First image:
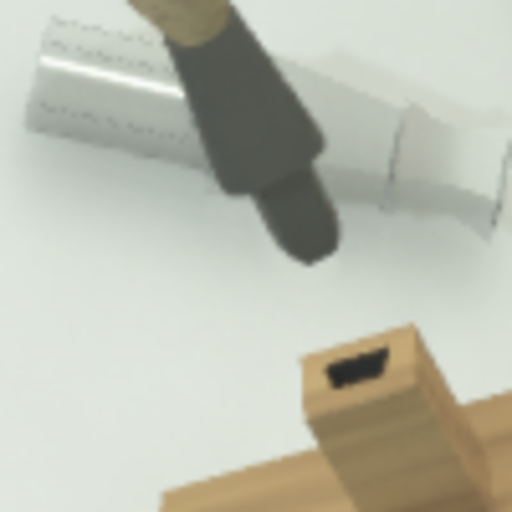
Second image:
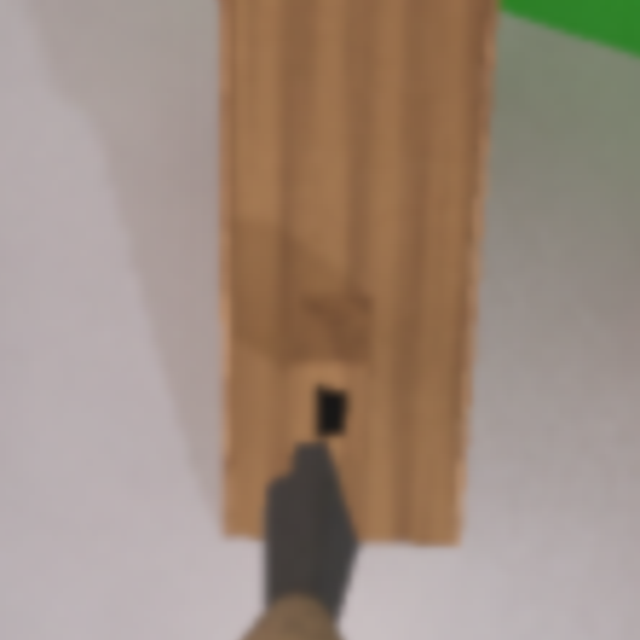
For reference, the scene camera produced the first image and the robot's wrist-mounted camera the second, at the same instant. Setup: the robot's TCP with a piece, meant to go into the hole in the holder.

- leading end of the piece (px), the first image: (319,252)
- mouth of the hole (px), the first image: (357,369)
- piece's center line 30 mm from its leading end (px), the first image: (220,63)
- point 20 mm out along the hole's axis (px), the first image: (291,253)
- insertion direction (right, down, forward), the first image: [0.49, 0.62, 0.62]
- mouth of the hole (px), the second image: (330,413)
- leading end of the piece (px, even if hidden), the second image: (320,458)
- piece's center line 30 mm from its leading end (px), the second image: (303,591)
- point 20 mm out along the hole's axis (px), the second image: (326,486)
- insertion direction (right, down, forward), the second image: [0.07, -0.43, 0.90]
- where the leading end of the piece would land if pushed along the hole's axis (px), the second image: (324,394)
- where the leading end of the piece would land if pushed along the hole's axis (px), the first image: (379,357)

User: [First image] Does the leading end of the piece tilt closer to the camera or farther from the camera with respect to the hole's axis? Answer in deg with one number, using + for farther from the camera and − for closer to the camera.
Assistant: -1.1

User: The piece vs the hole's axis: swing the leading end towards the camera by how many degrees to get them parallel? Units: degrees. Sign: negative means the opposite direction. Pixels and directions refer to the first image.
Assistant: -1.1

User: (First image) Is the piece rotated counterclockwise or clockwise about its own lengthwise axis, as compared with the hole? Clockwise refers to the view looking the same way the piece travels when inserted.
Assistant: counterclockwise

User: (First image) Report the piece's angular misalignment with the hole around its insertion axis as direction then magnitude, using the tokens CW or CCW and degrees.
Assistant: CCW 18.5

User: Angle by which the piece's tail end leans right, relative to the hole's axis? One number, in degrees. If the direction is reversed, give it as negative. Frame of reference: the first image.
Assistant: 1.5

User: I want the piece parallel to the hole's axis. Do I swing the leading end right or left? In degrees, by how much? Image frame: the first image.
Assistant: right, 1.5 degrees

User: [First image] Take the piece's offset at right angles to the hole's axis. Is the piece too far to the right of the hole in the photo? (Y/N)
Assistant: Y

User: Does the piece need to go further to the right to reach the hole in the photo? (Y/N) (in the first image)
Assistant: N
